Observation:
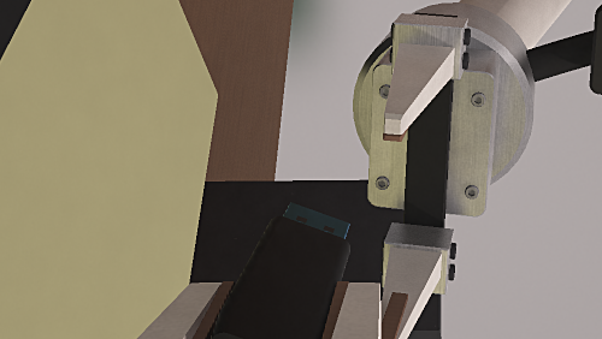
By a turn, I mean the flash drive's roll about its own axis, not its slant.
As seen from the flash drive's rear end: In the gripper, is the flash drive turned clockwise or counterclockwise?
clockwise
